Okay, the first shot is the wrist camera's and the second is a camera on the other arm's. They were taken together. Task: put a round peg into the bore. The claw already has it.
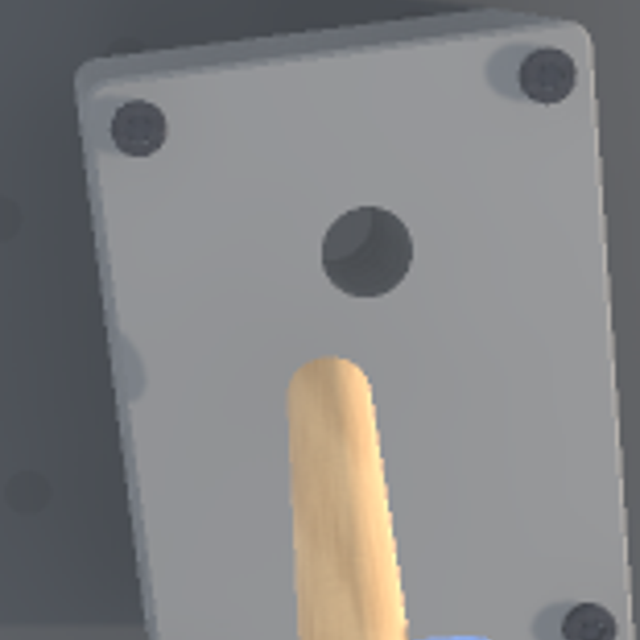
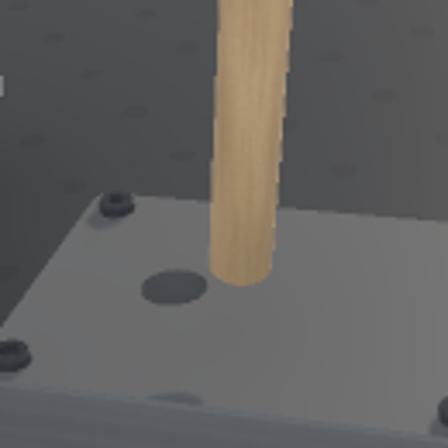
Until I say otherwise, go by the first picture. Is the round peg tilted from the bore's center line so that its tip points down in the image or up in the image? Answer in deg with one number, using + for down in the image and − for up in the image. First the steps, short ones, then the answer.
Tip at [328, 396]
50 mm back along its center line: [352, 631]
If it were straight, that would be at [427, 542]
The difference has a component of 91.1 px down in the image
At about 11.68 px/mm, that's 91.1 / 11.68 = 7.8 mm
Its tail end leans asin(7.8 / 50) = 9° that way, so its tip points up in the image
Final answer: -9

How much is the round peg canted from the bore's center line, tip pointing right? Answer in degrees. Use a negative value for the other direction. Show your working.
Tip at [328, 396]
50 mm back along its center line: [352, 631]
If it were straight, that would be at [427, 542]
The difference has a component of 70.3 px left
At about 12.14 px/mm, that's 70.3 / 12.14 = 5.8 mm
Its tail end leans asin(5.8 / 50) = 7° that way, so its tip points right
Final answer: 7

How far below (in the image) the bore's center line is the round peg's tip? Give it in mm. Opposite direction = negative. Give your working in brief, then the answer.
Tip at [328, 396], bore at [367, 252]
Gap along the axis ≈ 9.6 mm
Pushed straight in, it lands at [315, 375]
Its miss has a component of 122.2 px down in the image
Scale that way ≈ 8.88 px/mm
Offset = 122.2 / 8.88 = 13.8 mm
Final answer: 13.8

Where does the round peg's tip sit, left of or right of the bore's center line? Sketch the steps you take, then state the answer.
Tip at [328, 396], bore at [367, 252]
Gap along the axis ≈ 9.6 mm
Pushed straight in, it lands at [315, 375]
Its miss has a component of 49.8 px left
Scale that way ≈ 8.96 px/mm
Offset = 49.8 / 8.96 = 5.6 mm
Final answer: left
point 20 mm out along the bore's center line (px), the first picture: [403, 285]
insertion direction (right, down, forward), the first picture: [-0.08, -0.21, 0.97]
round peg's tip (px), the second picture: [240, 264]
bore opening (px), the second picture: [173, 287]
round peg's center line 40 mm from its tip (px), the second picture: [254, 15]
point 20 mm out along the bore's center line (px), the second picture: [162, 167]
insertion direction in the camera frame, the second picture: [0.09, 0.79, 0.60]
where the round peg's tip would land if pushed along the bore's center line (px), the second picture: [243, 322]

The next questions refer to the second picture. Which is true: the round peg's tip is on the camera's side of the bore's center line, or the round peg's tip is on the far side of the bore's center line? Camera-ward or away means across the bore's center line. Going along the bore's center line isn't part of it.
camera's side

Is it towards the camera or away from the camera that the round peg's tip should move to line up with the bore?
away

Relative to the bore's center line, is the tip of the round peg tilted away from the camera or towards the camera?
away

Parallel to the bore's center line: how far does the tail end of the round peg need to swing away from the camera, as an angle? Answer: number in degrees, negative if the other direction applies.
10
